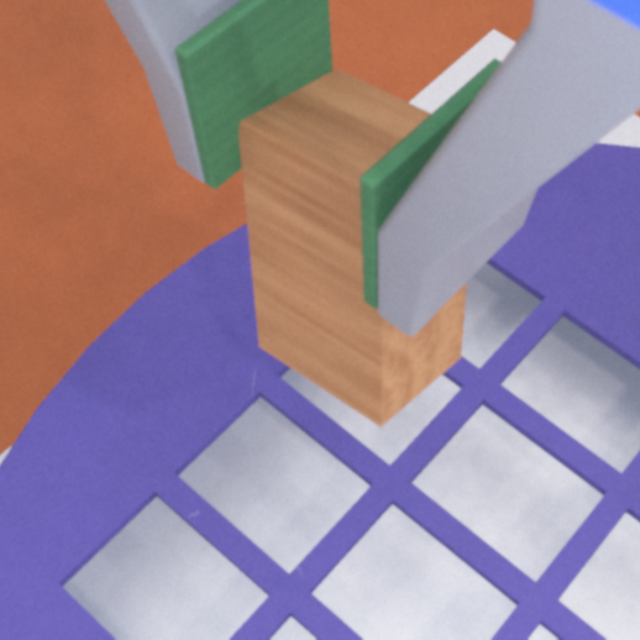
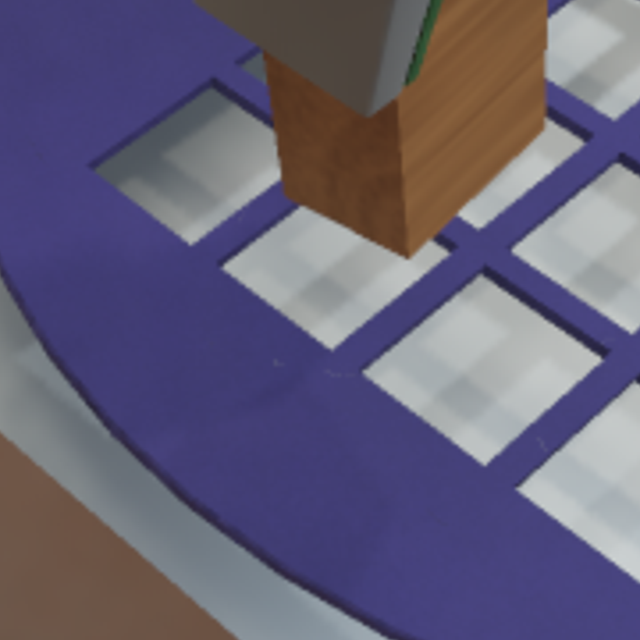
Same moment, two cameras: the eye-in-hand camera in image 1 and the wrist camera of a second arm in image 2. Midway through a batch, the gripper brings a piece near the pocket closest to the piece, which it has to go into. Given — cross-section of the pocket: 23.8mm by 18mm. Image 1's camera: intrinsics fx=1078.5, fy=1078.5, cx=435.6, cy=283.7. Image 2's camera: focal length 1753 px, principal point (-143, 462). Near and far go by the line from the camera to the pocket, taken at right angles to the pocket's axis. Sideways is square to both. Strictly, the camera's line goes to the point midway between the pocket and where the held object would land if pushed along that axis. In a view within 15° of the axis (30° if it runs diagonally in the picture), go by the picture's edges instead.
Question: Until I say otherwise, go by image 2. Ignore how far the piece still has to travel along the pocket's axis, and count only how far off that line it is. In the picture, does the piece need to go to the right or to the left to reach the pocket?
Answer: It needs to go to the left.

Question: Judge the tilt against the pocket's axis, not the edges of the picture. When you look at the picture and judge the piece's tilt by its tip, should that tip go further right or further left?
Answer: The tip should go further left.

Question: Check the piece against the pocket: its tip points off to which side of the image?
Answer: Right
